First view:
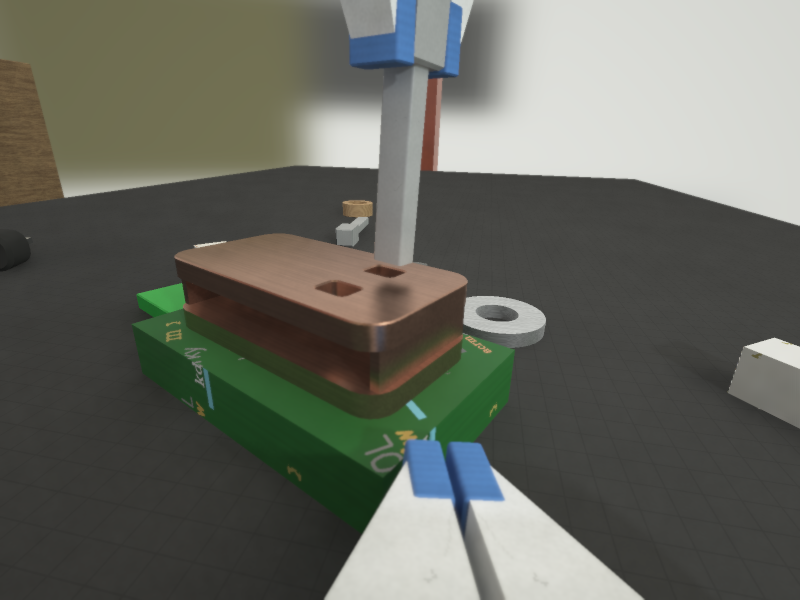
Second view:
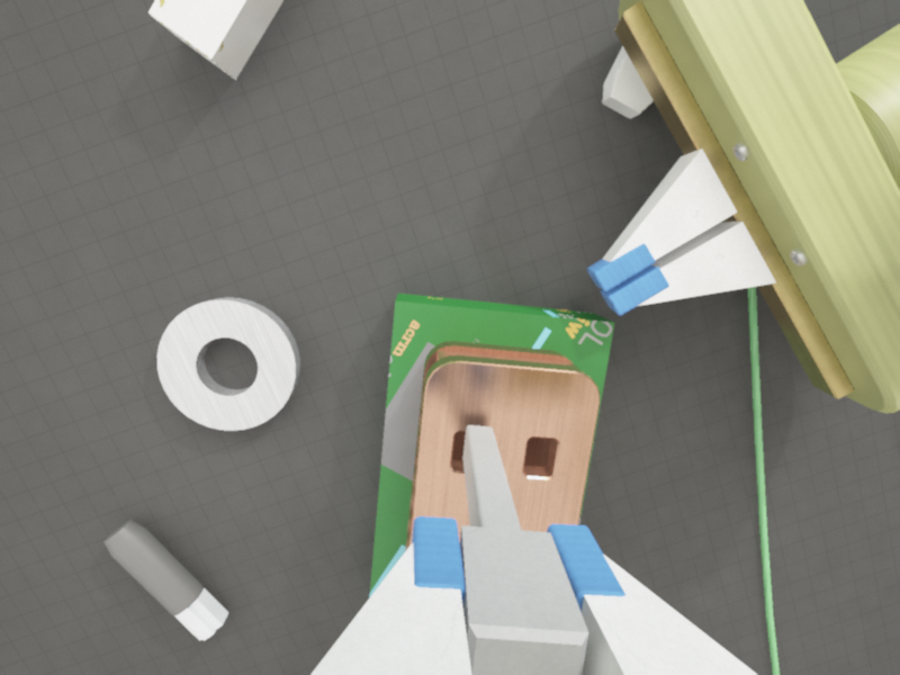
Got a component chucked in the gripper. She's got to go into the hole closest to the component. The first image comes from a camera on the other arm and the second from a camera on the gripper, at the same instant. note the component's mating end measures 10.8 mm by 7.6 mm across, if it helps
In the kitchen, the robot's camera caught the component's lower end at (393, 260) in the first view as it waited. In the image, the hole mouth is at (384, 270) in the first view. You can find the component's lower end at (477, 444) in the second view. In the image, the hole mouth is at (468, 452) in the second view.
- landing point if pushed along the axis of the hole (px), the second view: (476, 437)
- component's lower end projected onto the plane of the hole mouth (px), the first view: (392, 274)
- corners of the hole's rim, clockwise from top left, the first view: (361, 270), (378, 264), (407, 271), (390, 277)
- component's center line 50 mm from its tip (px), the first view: (404, 88)
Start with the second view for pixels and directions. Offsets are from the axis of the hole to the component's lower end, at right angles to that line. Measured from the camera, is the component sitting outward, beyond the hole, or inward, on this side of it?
Inward
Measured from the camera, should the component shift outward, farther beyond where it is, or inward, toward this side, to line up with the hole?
Outward
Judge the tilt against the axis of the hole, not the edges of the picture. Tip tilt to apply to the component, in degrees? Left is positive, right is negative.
+2°
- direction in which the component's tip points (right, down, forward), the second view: [-0.02, -0.17, 0.98]
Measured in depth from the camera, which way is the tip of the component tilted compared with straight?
Away from the camera
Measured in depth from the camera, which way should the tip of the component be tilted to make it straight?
Toward the camera
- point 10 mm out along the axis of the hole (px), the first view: (384, 241)
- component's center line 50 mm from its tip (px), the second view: (497, 548)
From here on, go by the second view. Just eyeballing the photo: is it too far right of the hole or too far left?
It's too far right.
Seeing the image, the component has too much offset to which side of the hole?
The right
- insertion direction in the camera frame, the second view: [-0.06, -0.20, 0.98]
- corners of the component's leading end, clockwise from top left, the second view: (466, 424), (493, 427), (489, 463), (462, 461)
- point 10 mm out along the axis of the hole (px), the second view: (471, 468)
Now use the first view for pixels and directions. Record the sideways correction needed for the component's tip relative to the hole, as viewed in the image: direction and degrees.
Right, 3°
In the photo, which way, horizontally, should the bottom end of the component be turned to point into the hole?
Right
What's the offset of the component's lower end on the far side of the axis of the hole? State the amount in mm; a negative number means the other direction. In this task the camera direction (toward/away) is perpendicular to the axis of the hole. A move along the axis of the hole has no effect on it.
-4.3
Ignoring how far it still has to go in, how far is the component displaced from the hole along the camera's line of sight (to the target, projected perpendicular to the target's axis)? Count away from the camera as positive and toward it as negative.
-4.3 mm
